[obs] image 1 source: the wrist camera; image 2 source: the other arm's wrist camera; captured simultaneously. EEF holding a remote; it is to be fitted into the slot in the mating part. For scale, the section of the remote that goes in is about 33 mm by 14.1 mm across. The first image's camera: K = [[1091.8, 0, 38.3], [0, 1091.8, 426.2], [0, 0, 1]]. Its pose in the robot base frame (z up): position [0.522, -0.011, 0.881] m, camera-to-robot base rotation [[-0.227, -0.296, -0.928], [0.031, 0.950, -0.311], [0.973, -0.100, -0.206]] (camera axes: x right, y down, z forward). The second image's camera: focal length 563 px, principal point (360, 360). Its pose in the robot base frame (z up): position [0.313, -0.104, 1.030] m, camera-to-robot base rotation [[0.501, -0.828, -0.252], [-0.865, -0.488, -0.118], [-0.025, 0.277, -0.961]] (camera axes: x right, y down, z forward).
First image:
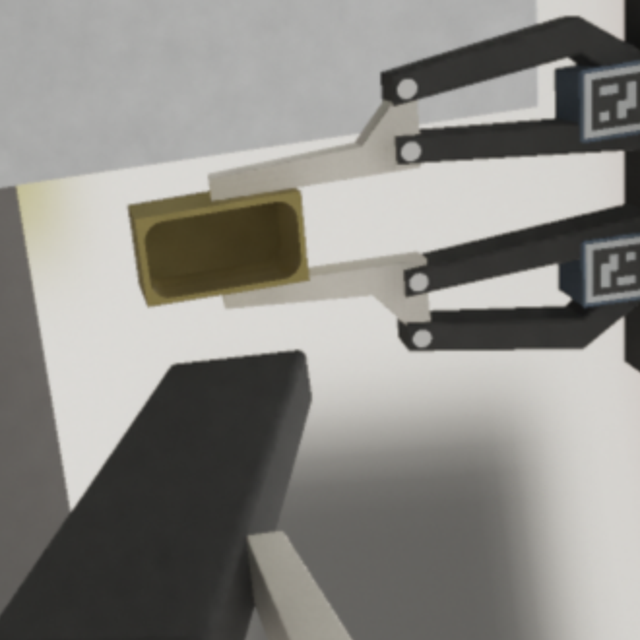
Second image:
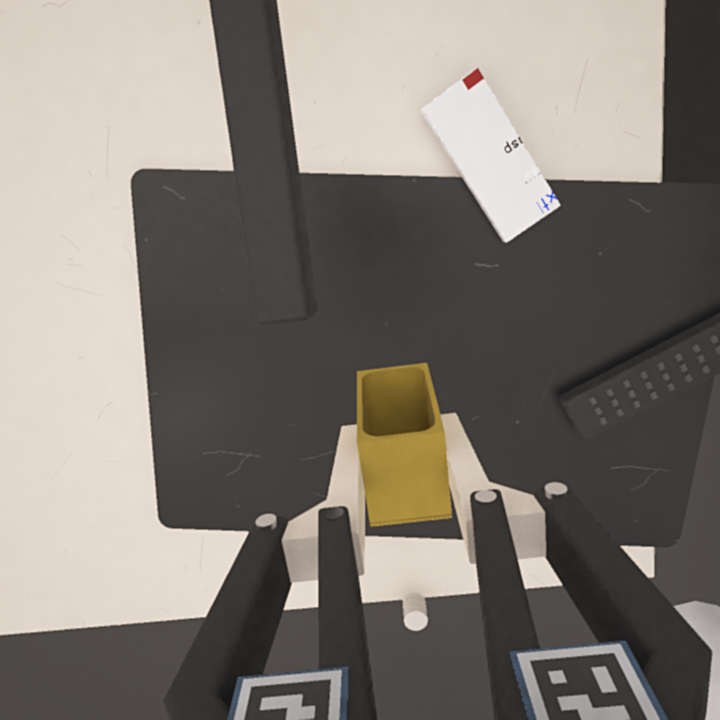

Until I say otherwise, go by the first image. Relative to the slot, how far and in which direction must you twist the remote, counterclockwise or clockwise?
Twist it 2.4° clockwise.

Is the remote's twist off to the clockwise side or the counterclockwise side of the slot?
counterclockwise
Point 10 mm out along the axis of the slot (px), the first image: (229, 257)

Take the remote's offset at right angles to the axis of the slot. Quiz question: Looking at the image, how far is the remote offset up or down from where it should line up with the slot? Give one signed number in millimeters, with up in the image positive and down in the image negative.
-27 mm

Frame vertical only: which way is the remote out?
Toward the bottom

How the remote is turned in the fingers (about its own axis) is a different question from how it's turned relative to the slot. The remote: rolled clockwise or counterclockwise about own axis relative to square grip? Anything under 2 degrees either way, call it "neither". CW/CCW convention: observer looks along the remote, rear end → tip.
Counterclockwise
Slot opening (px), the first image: (223, 250)
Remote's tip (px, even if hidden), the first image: (239, 382)

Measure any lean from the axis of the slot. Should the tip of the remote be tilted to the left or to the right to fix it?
The tip should be tilted to the left.

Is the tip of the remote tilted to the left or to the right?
The tip is tilted to the right.
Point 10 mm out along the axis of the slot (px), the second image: (391, 367)
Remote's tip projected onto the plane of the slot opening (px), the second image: (306, 403)
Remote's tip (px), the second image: (290, 320)
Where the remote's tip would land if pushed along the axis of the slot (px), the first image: (222, 353)
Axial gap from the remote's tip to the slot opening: 27 mm
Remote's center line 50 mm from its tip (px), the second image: (265, 138)

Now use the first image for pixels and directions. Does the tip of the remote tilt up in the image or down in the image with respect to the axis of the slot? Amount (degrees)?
Up, 2.7 degrees
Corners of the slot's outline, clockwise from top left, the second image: (361, 372), (422, 365), (437, 429), (362, 438)
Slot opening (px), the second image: (395, 398)
